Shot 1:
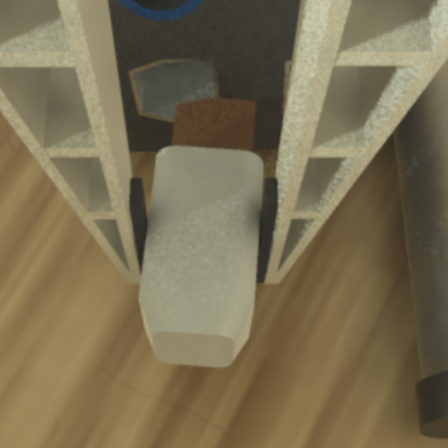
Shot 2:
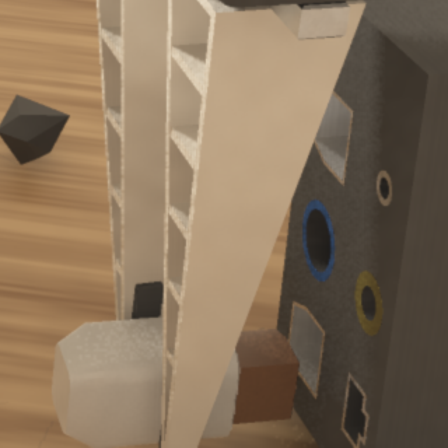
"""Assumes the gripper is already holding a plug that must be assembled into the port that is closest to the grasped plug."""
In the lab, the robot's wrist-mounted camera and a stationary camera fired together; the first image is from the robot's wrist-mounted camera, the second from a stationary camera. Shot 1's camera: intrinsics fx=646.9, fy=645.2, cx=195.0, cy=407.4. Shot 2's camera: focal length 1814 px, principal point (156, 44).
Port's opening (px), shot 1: (175, 92)
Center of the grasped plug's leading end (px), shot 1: (215, 124)
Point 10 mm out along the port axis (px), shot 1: (173, 134)
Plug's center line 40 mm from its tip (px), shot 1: (197, 311)
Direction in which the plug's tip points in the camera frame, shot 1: [0.09, -0.95, 0.29]
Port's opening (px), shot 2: (305, 344)
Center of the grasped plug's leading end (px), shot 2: (284, 369)
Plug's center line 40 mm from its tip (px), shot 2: (96, 385)
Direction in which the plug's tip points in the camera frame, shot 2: [0.96, -0.03, 0.27]
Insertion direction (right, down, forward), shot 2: [0.95, -0.05, 0.31]
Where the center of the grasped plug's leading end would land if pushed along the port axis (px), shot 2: (320, 365)
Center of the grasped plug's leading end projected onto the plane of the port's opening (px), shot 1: (216, 91)

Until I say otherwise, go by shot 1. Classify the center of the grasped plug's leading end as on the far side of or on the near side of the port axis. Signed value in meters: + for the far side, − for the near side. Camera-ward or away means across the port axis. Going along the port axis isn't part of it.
-0.0011

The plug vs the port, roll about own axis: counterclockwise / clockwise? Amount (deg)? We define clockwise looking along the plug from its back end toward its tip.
Clockwise, 5°

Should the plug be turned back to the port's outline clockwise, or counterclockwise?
counterclockwise

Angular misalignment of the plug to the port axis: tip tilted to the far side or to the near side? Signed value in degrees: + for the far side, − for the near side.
0

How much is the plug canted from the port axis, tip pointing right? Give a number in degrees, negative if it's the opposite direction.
3

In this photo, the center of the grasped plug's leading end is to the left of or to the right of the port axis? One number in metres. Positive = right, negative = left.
0.0081
